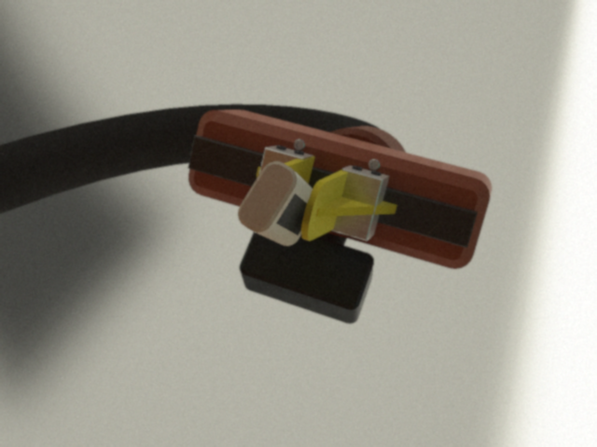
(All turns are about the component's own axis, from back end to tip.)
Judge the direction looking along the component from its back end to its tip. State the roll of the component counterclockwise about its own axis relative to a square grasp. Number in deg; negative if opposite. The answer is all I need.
+15.2
